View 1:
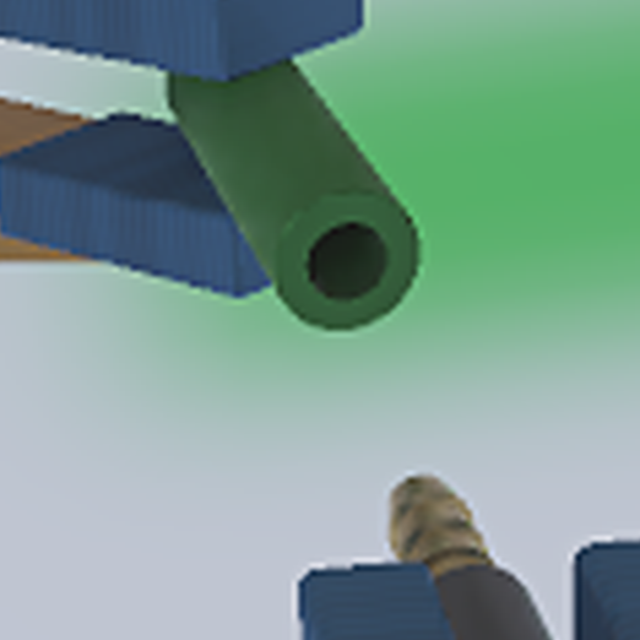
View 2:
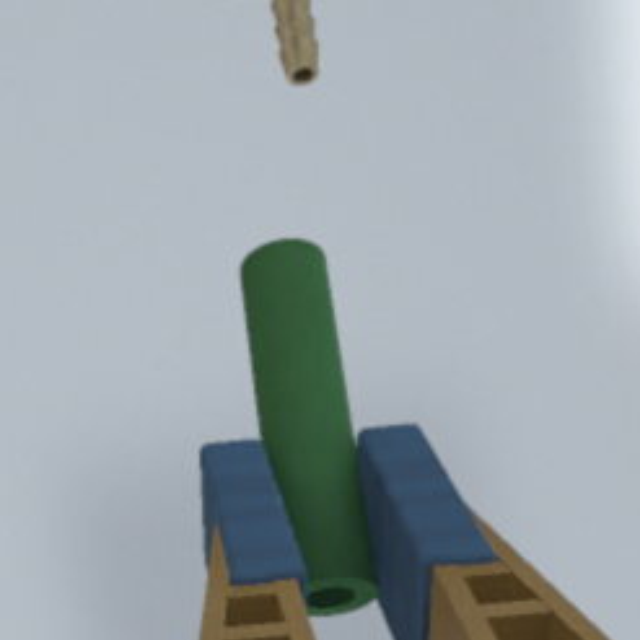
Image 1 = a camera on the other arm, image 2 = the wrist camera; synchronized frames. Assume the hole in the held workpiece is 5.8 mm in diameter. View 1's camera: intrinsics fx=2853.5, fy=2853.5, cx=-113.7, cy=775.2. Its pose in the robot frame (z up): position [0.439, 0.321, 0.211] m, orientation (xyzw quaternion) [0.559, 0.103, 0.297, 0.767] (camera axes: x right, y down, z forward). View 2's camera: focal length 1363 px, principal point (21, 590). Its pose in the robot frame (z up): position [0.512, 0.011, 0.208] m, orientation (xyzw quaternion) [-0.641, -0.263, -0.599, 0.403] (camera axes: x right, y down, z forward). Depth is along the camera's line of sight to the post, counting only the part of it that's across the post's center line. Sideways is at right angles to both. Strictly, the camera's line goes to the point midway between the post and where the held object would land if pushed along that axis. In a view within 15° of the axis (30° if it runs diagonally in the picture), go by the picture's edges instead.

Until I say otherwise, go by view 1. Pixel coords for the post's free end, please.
(420, 505)

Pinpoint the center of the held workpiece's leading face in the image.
(347, 262)

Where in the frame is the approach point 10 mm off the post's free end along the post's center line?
(394, 444)

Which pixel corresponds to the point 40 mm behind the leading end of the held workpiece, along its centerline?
(239, 99)

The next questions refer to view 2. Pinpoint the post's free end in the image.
(303, 75)

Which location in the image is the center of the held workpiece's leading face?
(282, 264)

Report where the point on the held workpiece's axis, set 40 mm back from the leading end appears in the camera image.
(322, 552)

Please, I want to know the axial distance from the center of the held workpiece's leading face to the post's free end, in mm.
28.4 mm

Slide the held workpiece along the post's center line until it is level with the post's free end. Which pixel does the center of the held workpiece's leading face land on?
(253, 80)

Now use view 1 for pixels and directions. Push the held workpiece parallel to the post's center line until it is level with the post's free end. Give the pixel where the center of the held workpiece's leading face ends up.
(415, 411)

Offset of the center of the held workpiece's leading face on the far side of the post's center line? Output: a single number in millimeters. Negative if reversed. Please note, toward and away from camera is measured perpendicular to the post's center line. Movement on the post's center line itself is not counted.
-6.1

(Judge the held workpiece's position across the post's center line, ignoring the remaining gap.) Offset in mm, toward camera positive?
6.1 mm

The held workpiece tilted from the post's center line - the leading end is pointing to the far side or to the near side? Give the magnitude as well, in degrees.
Far side, 3°

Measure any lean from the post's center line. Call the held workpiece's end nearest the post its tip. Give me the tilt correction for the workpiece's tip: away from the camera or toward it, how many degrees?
Toward the camera, 3°

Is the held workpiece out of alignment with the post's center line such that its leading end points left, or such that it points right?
Right

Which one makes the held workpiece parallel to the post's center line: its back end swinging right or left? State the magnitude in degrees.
Right, 4°
